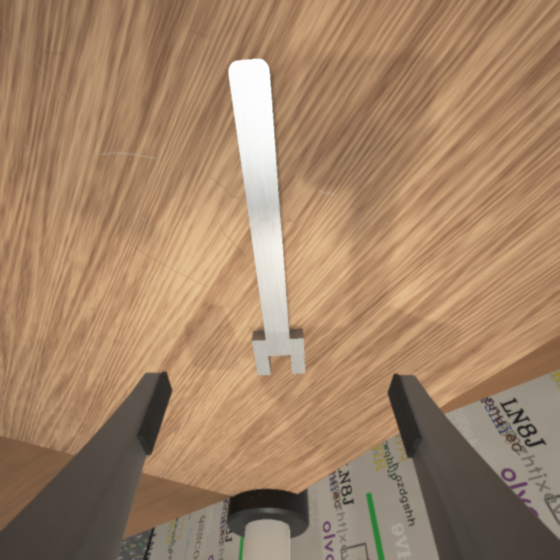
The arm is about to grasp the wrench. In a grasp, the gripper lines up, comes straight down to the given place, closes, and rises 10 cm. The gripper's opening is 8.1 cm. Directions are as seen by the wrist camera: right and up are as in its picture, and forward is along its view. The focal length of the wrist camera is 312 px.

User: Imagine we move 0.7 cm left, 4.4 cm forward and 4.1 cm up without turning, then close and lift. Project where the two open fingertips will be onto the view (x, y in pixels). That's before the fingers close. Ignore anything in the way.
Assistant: [187, 271] and [346, 273]

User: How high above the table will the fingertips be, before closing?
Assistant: 0.7 cm

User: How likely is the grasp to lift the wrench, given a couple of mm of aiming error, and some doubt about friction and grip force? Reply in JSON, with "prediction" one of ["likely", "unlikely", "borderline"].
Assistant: {"prediction": "borderline"}

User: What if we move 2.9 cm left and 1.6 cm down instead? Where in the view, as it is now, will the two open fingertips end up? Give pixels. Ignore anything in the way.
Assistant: [91, 424] and [311, 427]

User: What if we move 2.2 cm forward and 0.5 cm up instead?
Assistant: [187, 354] and [372, 355]

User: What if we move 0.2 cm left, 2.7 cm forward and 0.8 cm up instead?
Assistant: [187, 343] and [365, 344]

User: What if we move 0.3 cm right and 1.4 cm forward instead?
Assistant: [189, 370] and [385, 371]

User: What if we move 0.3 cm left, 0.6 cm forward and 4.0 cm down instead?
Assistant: [167, 479] and [376, 481]

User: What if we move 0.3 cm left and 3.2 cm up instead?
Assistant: [161, 293] and [380, 295]

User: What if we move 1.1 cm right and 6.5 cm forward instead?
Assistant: [228, 344] and [368, 345]

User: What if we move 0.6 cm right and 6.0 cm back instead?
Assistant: [80, 492] and [543, 497]
